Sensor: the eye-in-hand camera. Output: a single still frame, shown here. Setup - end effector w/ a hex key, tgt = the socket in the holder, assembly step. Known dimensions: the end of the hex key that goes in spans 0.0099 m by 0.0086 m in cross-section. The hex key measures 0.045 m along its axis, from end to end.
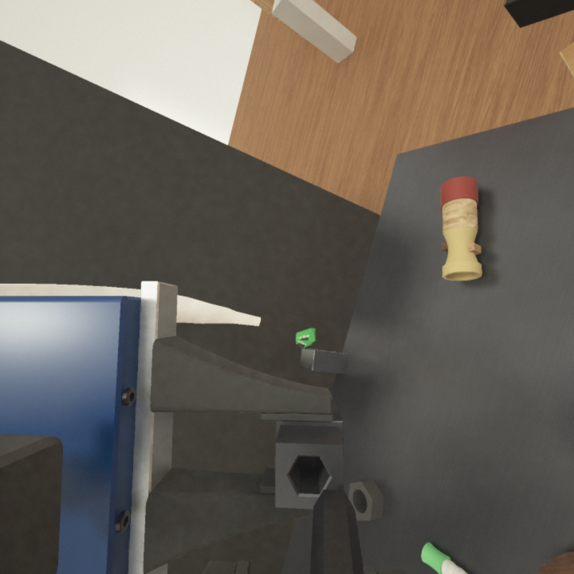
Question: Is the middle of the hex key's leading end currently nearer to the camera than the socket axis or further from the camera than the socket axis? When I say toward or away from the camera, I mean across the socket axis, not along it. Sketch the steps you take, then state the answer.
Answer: Leading end at [333, 506], socket at [309, 476]
Gap along the axis ≈ 3.1 mm
Pushed straight in, it lands at [332, 499]
Its miss has a component of 23.6 px further from the camera
Scale that way ≈ 4.19 px/mm
Offset = 23.6 / 4.19 = 5.6 mm
Answer: Further
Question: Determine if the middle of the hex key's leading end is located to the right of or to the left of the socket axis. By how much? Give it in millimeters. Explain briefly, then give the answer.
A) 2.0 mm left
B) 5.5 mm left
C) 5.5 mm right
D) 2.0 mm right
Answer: Leading end at [333, 506], socket at [309, 476]
Gap along the axis ≈ 3.1 mm
Pushed straight in, it lands at [332, 499]
Its miss has a component of 21.8 px to the right
Scale that way ≈ 3.97 px/mm
Offset = 21.8 / 3.97 = 5.5 mm
Answer: C
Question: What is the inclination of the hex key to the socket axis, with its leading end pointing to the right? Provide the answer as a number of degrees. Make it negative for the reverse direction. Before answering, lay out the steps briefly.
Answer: Leading end at [333, 506]
10 mm back along its center line: [335, 539]
If it were straight, that would be at [337, 536]
The difference has a component of 2.6 px to the left
At about 4.82 px/mm, that's 2.6 / 4.82 = 0.5 mm
Its rear end leans asin(0.5 / 10) = 3° that way, so its leading end points to the right
Answer: 3
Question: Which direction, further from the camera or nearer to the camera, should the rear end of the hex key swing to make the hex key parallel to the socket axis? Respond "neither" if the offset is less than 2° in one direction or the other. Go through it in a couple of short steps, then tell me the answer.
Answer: If it were straight, the hex key would be seen about 31° from end-on
It's seen about 34° from end-on
Its rear end leans 34 - 31 = 3° further from the camera, so its leading end points nearer to the camera
Answer: Nearer
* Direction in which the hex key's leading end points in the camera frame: [0.12, 0.02, 0.99]
